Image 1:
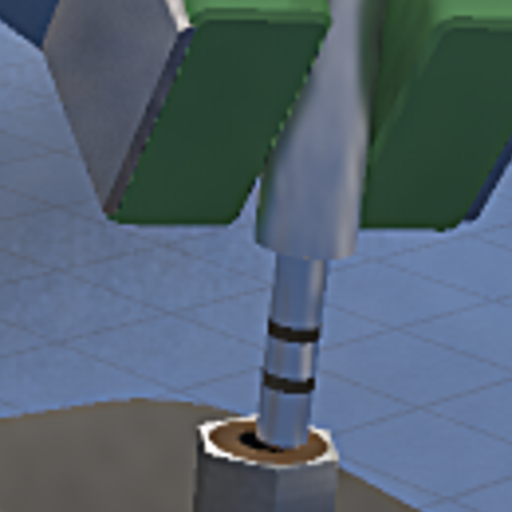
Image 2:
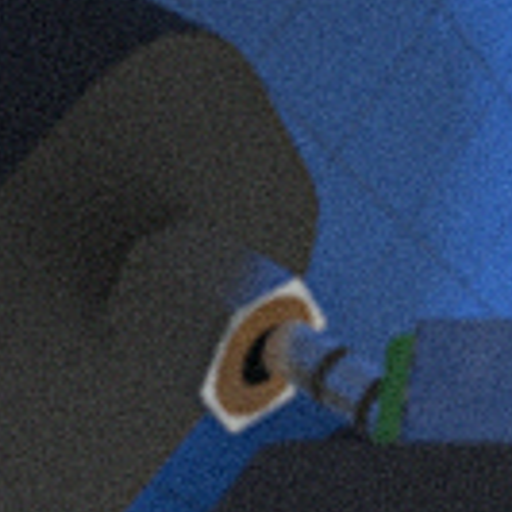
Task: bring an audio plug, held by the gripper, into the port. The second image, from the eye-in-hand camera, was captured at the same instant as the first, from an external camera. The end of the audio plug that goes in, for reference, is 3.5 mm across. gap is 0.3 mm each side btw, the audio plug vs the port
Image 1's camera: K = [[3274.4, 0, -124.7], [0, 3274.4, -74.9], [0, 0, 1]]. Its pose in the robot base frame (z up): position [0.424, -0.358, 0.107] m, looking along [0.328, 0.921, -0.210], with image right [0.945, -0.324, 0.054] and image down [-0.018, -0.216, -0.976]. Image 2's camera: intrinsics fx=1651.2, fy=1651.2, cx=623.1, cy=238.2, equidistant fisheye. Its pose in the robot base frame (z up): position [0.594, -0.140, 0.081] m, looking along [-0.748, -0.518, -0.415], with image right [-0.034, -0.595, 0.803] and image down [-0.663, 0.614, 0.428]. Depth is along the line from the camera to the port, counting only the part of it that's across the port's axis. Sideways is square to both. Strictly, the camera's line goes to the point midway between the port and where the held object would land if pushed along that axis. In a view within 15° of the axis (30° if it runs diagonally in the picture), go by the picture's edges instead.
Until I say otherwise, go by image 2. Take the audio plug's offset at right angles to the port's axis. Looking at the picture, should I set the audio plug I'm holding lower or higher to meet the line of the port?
lower
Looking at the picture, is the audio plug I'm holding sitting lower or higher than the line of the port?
higher
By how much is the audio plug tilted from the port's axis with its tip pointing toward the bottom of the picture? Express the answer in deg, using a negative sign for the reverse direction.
+1
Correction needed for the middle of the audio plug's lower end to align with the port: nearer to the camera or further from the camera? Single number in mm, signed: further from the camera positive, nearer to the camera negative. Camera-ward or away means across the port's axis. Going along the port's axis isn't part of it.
-0.1
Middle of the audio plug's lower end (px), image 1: (280, 444)
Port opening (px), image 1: (268, 441)
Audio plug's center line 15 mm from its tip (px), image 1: (306, 229)
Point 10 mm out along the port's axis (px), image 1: (280, 299)
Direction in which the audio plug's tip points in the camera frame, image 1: [-0.09, 0.98, 0.20]
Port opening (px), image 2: (264, 356)
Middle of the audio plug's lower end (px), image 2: (278, 341)
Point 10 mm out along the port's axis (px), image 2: (392, 440)
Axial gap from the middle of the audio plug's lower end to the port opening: 0.2 mm
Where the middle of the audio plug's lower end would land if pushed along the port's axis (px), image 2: (276, 340)
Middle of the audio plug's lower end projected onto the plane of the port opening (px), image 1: (280, 447)
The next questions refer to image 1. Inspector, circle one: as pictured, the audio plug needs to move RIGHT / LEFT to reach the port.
Left
